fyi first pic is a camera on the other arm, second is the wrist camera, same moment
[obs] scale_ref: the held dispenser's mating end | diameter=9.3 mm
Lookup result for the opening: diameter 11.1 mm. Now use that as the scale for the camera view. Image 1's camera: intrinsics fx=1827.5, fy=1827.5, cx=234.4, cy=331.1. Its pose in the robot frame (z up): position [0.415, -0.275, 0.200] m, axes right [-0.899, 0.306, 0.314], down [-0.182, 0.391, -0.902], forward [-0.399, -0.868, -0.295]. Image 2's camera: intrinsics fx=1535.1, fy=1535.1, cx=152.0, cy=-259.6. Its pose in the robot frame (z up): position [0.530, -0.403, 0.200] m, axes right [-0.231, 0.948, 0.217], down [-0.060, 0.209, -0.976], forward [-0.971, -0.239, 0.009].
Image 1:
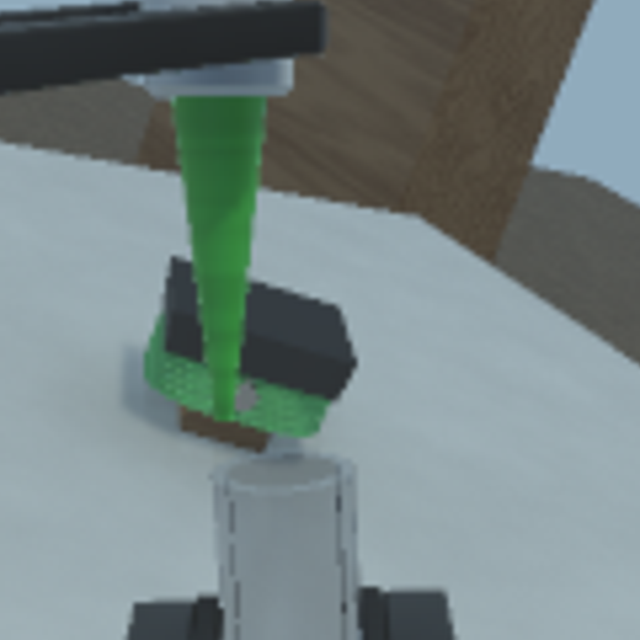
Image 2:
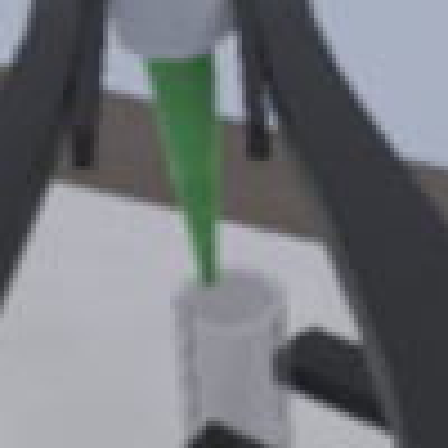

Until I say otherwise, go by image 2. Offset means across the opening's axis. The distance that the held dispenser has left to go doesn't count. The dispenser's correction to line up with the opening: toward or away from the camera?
Away
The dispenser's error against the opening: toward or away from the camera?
Toward
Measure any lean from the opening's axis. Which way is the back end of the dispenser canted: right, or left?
It's canted left.
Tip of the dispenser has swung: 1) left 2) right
2
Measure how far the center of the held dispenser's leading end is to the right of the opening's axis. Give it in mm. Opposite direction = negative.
-2.4
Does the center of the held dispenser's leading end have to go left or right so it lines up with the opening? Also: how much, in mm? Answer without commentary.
2.4 mm right
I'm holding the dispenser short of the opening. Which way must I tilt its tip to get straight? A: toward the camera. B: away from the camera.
B
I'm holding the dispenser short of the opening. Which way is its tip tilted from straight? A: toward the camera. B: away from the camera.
A
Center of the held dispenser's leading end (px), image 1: (223, 419)
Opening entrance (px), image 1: (282, 470)
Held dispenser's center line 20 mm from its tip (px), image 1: (220, 215)
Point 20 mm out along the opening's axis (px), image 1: (271, 273)
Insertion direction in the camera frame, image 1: [0.06, 0.97, 0.22]
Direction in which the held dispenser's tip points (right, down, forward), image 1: [0.01, 0.99, 0.12]
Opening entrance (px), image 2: (229, 299)
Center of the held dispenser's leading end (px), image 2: (208, 283)
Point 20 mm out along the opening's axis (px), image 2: (220, 157)
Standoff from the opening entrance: 5.9 mm
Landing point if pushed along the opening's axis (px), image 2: (211, 324)
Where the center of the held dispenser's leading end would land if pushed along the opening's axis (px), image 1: (227, 476)
